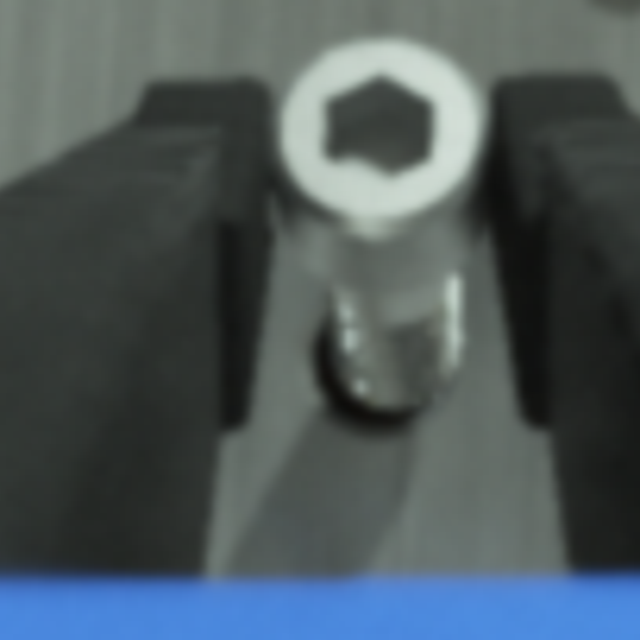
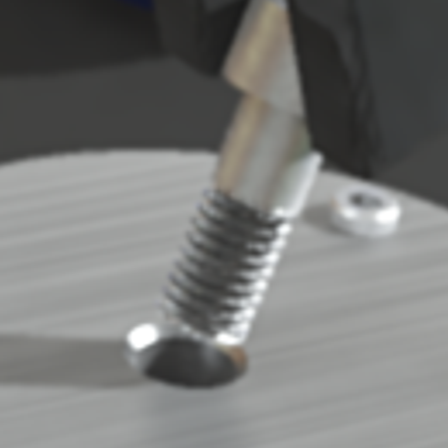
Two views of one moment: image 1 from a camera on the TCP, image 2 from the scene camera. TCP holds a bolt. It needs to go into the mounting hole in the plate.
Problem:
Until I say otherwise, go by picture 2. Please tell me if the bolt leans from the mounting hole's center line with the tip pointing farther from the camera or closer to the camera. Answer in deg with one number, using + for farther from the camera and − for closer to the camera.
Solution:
-15
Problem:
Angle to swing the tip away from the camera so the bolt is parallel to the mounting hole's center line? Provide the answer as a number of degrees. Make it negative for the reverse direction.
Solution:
15
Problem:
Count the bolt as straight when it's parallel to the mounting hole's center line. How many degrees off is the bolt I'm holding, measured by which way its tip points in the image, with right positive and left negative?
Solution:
-13°
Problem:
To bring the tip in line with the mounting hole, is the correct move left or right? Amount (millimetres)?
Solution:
0.7 mm left
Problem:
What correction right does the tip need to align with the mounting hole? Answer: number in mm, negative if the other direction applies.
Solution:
-0.7
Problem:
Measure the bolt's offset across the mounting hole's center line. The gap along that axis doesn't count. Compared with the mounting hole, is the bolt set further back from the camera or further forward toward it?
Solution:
Further forward
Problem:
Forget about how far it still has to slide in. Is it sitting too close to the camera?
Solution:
Yes
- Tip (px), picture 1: (397, 352)
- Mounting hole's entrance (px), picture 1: (378, 357)
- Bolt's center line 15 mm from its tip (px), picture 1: (388, 242)
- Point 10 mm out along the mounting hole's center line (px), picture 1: (378, 341)
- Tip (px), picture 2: (199, 324)
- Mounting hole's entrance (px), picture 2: (186, 355)
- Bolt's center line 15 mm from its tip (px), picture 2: (268, 161)
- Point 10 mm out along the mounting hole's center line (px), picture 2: (201, 253)
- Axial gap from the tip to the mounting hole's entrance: 3.8 mm
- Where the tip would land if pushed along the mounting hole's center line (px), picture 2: (193, 362)
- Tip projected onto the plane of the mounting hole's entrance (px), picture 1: (397, 358)
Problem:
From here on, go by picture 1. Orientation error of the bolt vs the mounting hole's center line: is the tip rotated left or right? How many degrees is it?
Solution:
2° right
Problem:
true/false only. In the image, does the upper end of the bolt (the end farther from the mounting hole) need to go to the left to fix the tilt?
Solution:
false
